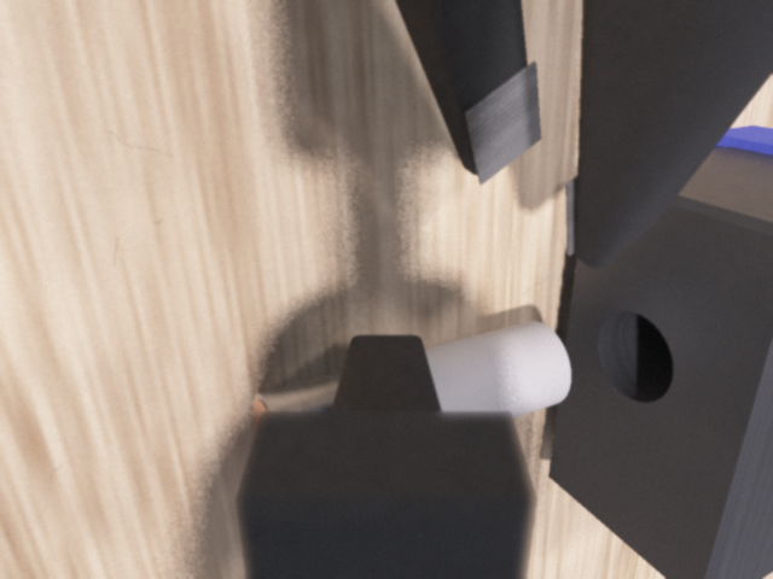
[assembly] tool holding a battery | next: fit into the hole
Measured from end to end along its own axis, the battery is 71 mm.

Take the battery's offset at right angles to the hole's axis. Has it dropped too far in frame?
No
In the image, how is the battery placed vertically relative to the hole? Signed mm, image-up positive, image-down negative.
+5.6 mm
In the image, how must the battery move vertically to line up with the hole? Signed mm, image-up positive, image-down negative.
-5.6 mm
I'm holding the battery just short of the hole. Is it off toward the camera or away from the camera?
It's off away from the camera.
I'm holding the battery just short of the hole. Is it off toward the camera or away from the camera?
It's off away from the camera.
